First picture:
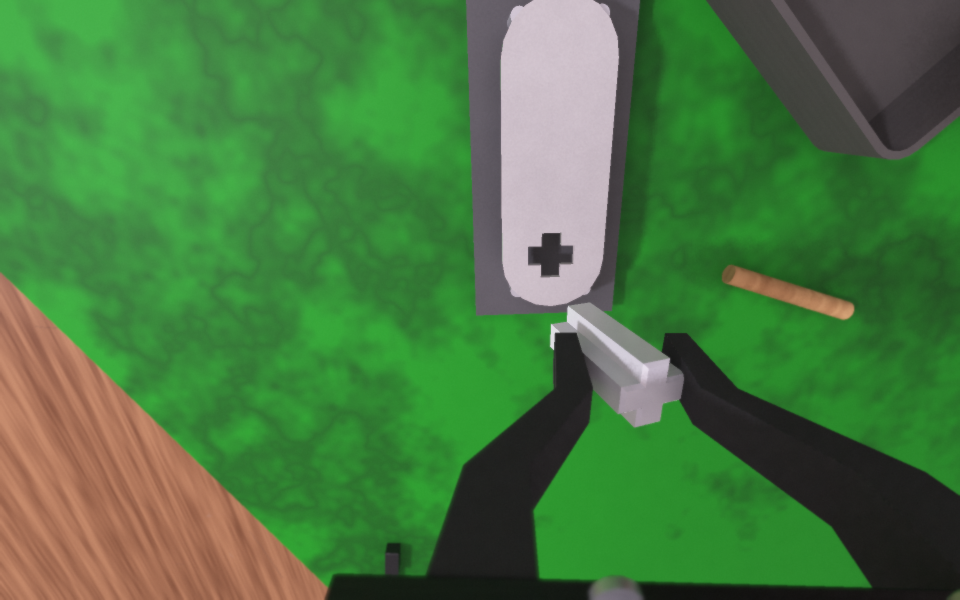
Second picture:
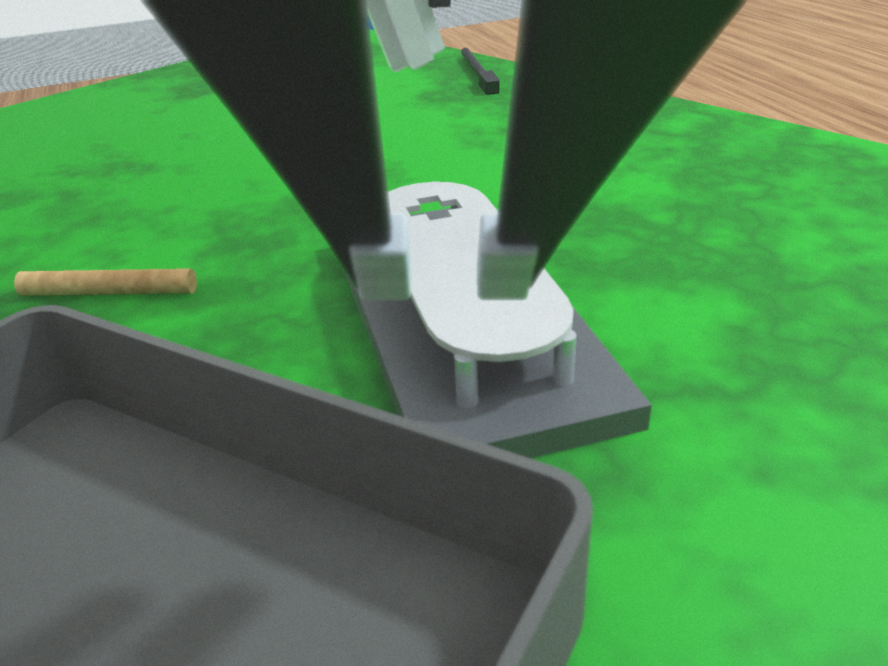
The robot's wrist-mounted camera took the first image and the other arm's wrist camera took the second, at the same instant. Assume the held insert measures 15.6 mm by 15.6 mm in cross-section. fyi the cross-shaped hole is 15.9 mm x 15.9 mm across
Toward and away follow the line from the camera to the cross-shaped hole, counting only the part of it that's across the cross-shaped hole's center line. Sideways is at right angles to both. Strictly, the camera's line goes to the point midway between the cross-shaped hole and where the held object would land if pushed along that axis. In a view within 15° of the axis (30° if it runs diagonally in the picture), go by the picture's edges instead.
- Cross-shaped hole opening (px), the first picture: x=551, y=255
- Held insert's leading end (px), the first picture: x=575, y=329
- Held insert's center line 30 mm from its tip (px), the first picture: x=645, y=388
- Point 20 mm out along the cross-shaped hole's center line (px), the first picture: x=561, y=274
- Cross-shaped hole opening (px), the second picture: x=433, y=207
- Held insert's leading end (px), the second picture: x=417, y=59
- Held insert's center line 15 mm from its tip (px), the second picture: x=397, y=6
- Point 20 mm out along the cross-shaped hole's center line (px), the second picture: x=430, y=142
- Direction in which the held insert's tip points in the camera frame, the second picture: [0.33, 0.73, 0.60]
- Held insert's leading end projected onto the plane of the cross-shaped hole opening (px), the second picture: x=426, y=196
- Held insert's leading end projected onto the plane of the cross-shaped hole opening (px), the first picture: x=550, y=277

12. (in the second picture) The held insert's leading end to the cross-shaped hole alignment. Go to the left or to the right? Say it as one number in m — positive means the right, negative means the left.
0.002

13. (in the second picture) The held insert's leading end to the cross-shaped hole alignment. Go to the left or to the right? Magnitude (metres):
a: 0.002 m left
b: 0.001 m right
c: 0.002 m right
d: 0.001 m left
c

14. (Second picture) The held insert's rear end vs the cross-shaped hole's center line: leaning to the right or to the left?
Left

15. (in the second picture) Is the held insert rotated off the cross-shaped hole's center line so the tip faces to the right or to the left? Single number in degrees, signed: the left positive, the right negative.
-17

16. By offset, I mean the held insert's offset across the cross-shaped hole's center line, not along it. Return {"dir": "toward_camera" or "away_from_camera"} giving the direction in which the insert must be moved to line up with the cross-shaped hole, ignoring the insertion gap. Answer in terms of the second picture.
{"dir": "toward_camera"}

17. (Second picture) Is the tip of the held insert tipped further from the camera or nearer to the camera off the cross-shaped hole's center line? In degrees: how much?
Further, 4°

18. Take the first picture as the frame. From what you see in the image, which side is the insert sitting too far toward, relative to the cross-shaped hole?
The left

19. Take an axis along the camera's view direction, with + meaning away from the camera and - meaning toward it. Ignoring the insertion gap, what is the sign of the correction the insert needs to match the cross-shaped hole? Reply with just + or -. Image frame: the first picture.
-

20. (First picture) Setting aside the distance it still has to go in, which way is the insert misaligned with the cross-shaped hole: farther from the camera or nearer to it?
Farther
